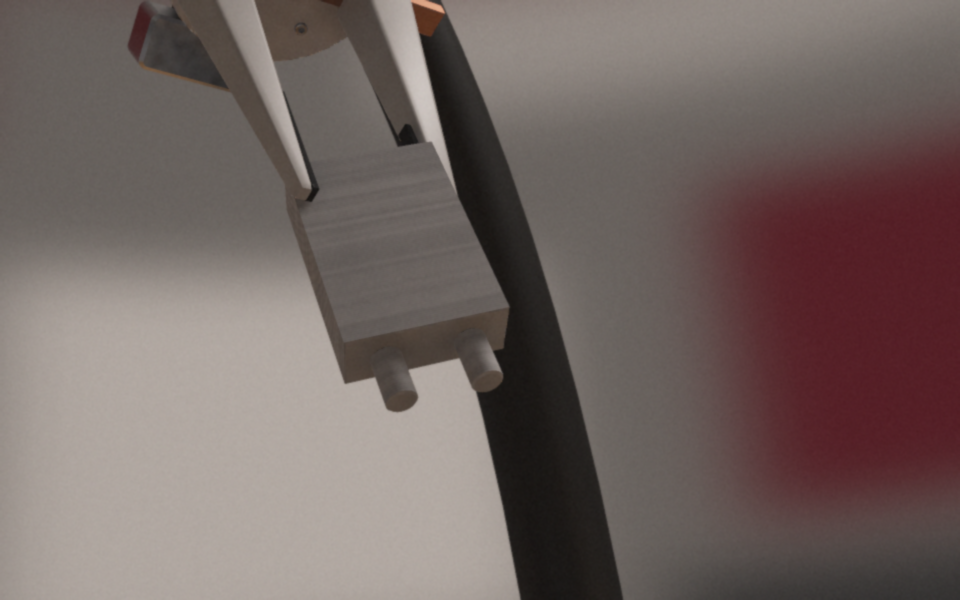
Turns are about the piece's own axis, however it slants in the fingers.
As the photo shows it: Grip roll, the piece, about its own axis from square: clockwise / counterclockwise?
Counterclockwise

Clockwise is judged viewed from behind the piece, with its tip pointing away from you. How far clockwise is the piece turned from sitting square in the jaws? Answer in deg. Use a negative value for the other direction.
28

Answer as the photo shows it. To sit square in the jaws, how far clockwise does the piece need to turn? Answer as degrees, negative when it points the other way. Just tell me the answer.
28

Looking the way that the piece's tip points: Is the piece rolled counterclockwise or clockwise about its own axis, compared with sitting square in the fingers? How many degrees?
28 deg clockwise
